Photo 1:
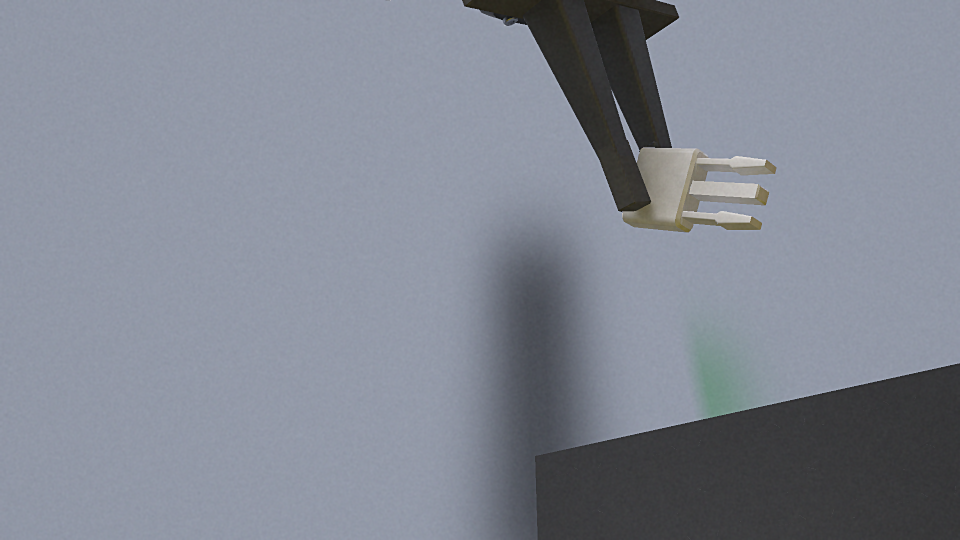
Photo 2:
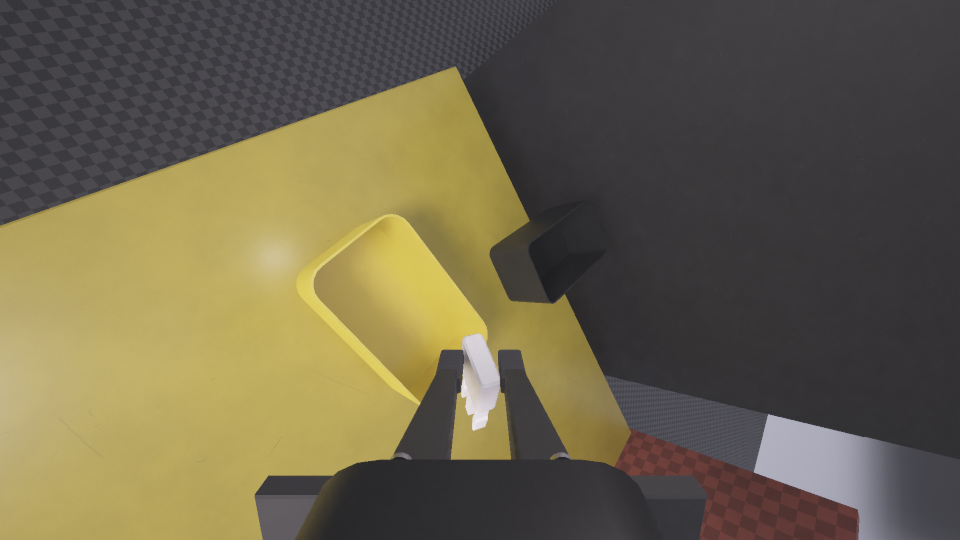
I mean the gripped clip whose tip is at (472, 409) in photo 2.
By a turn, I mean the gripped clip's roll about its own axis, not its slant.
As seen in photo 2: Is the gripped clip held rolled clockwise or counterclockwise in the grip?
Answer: counterclockwise

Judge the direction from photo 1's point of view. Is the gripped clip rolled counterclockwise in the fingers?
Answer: no

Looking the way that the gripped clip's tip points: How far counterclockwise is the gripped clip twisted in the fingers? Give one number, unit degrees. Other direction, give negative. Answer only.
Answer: 20
